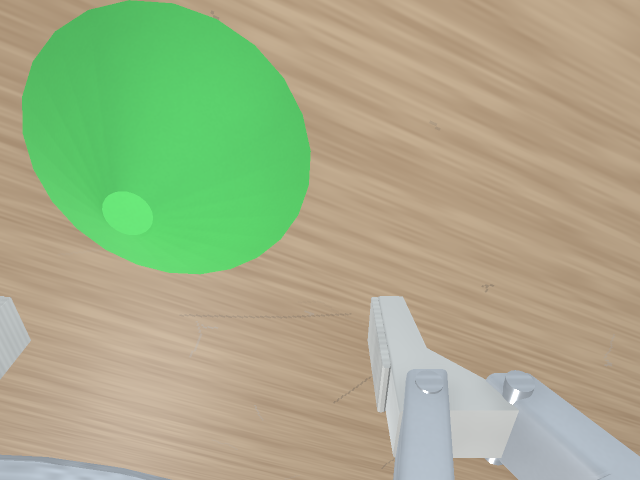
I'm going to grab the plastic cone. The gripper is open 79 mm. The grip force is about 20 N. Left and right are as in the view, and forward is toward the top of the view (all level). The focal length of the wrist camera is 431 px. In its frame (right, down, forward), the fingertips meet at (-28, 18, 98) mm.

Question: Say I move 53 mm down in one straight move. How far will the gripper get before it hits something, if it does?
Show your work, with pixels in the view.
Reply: Path of the gripper's tip: (196, 318) to (234, 211)
Height above the table: 44 mm to -9 mm
After 34 mm, a finger hits the plastic cone at (82, 222).
Answer: About 34 mm

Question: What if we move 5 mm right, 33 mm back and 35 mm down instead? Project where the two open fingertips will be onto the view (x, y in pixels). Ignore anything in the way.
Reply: (132, 321) and (367, 322)

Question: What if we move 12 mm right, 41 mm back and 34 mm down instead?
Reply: (157, 341) and (386, 341)

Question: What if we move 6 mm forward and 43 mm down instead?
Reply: (97, 209) and (356, 210)

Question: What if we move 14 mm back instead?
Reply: (42, 361) and (365, 361)
